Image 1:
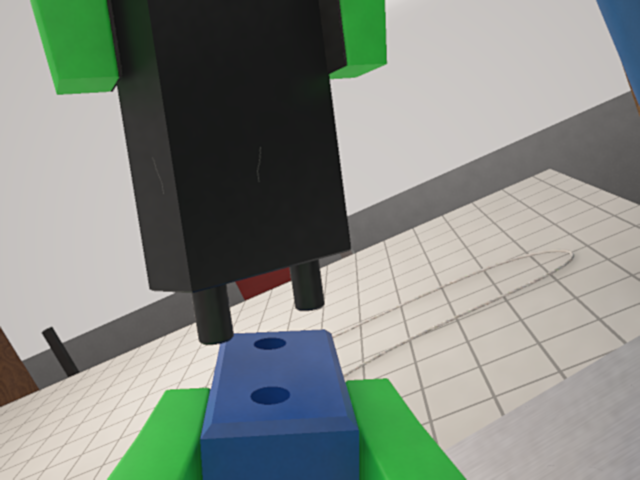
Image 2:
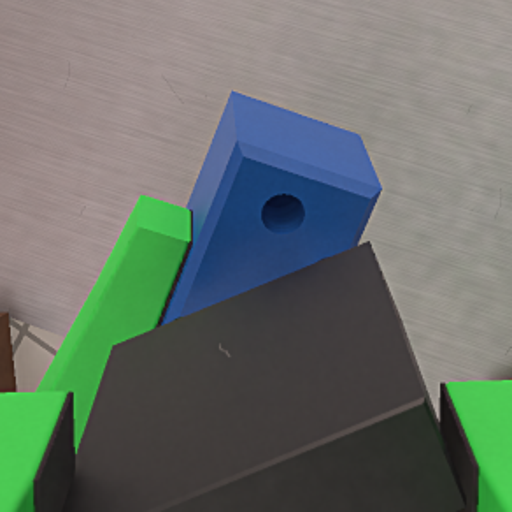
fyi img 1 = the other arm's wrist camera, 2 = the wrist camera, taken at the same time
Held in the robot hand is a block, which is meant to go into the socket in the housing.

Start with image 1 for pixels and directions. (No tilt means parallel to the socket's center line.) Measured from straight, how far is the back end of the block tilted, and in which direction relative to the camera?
7.3°, away from the camera
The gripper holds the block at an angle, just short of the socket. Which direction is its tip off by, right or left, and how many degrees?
Right, 5.8 degrees
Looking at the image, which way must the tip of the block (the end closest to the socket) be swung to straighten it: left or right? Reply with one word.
left
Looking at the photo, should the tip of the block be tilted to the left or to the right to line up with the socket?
To the left.
